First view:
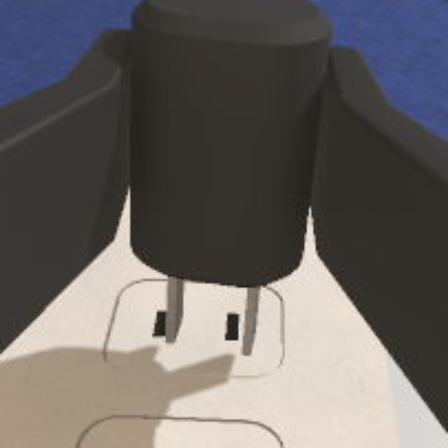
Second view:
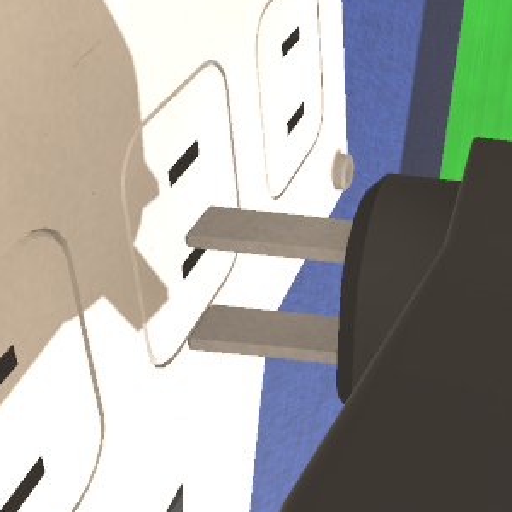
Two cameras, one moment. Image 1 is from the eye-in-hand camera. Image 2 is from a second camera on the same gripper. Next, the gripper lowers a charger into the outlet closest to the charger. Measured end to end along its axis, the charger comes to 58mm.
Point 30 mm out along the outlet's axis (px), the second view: (451, 237)
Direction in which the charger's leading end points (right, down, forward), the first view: [-0.07, 0.89, 0.44]
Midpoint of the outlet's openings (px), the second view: (190, 210)
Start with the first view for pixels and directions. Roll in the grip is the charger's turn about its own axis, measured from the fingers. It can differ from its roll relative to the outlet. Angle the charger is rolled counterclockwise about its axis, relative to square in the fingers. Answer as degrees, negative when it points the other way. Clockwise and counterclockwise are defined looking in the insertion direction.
-7.9
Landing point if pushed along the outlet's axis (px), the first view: (211, 355)
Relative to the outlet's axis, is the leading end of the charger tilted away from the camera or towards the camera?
Towards
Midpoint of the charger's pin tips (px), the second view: (197, 276)
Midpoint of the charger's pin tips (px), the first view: (211, 338)
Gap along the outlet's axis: 3.8 mm
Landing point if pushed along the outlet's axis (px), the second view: (161, 273)
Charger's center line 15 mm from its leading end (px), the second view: (336, 291)
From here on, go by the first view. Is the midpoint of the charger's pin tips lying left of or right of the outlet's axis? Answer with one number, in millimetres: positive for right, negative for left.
2.5
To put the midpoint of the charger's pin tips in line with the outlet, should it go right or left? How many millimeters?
Left, 2.5 mm
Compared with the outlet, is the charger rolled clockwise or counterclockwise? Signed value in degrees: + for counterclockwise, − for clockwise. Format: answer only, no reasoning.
-6.5
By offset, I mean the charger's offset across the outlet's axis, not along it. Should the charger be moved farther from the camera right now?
Yes
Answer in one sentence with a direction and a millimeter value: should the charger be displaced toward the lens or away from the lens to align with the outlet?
It should be displaced 7.7 mm away from the lens.
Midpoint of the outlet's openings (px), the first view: (196, 324)
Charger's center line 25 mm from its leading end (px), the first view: (219, 210)
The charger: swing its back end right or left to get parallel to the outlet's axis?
Left
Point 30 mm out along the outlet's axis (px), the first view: (195, 182)
